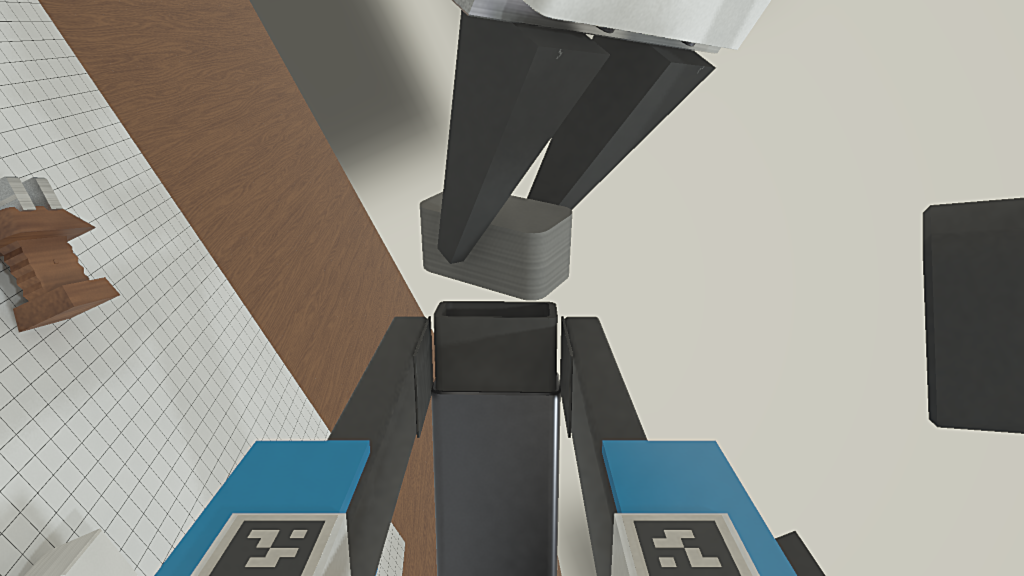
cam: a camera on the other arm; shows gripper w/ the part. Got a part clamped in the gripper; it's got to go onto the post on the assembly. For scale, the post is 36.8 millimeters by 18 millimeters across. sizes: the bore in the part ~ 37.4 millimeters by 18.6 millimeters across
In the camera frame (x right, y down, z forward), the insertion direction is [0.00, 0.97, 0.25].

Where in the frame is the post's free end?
(496, 309)

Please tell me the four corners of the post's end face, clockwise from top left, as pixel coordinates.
(440, 300), (555, 301), (558, 318), (431, 317)

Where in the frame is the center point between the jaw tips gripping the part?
(487, 249)

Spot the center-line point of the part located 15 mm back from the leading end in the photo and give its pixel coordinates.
(495, 224)

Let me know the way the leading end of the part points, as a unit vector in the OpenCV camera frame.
[-0.01, 0.89, 0.46]

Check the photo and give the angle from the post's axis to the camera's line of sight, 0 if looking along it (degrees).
74°

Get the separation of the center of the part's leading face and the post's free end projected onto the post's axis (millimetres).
11.9 mm

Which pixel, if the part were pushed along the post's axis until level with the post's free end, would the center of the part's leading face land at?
(495, 309)

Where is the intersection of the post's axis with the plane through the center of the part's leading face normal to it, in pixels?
(496, 271)

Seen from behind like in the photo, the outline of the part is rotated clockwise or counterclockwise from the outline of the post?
clockwise

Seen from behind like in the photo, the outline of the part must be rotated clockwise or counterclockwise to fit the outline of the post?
counterclockwise

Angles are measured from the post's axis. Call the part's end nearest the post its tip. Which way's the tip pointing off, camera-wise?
Away from the camera.

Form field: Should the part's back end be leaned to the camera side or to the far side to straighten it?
The back end should be leaned 13° to the far side.

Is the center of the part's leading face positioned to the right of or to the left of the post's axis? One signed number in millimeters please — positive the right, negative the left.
-0.3

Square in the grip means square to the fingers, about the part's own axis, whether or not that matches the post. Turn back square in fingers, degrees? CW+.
+13°

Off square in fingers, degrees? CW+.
-13°
